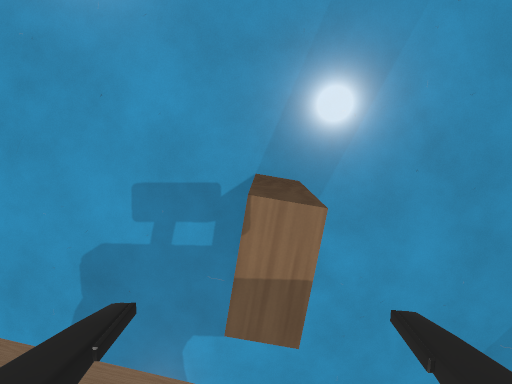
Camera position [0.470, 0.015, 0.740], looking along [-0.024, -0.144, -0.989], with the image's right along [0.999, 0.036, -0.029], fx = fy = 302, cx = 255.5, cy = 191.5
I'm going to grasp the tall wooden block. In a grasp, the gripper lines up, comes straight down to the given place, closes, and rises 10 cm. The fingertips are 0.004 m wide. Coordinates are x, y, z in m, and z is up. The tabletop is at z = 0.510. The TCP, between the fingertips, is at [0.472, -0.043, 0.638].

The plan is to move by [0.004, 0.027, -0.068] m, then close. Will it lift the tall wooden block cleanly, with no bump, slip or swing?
Yes.

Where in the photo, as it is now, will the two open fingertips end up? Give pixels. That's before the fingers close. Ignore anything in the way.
[191, 202] and [352, 205]
